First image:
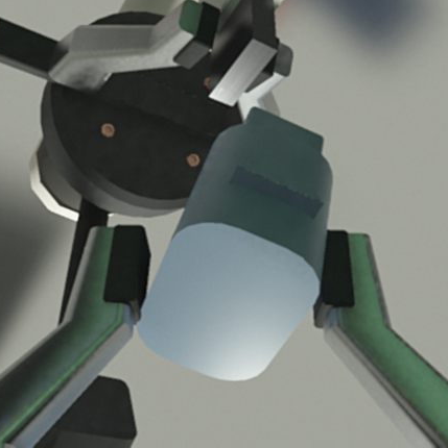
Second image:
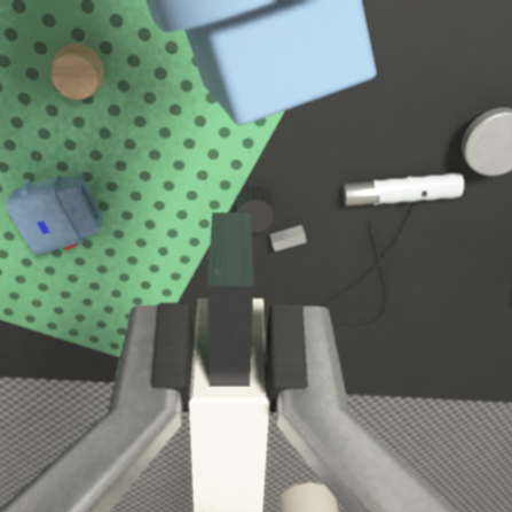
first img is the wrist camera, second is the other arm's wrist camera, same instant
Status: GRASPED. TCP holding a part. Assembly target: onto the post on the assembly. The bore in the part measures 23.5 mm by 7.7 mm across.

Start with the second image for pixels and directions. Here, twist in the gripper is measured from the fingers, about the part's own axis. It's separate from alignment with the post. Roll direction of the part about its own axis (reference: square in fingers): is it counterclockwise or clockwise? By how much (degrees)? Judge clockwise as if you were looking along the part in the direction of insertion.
clockwise, 19°
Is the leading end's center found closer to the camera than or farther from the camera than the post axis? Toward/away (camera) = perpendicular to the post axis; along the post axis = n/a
closer
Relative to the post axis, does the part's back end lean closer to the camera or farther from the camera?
farther
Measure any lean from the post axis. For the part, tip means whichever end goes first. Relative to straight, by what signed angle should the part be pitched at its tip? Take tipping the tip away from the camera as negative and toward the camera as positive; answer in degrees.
-7°
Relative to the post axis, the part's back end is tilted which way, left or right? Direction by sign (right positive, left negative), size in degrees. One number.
-19
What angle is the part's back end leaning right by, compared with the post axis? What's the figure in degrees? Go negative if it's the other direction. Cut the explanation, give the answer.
-19
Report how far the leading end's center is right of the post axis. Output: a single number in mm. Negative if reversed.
6.5
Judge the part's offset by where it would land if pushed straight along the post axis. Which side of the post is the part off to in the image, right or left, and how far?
Right, 6.5 mm
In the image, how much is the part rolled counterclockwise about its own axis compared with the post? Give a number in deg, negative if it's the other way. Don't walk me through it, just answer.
11
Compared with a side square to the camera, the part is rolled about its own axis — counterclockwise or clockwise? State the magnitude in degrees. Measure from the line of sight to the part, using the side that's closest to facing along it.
counterclockwise, 10°
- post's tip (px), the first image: (242, 74)
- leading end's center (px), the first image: (261, 174)
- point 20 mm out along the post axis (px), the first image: (242, 130)
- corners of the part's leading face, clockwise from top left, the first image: (252, 103), (326, 136), (269, 233), (205, 206)
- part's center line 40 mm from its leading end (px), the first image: (225, 296)
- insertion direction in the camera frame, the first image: [-0.02, -0.81, 0.58]
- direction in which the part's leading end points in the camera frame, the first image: [0.18, -0.61, 0.77]
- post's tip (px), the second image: (231, 245)
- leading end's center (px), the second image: (276, 81)
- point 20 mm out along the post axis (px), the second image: (232, 139)
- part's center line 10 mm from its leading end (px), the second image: (257, 10)
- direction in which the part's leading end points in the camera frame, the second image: [0.29, 0.84, 0.46]
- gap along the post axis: 29.9 mm
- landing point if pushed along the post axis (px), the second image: (268, 253)
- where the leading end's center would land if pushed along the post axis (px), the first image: (258, 88)
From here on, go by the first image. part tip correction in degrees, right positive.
-12
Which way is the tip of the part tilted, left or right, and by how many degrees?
Right, 12 degrees
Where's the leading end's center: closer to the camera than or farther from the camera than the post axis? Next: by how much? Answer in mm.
farther, 5.3 mm
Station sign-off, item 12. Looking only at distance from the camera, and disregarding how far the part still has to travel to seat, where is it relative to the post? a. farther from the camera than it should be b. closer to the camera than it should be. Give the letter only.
a
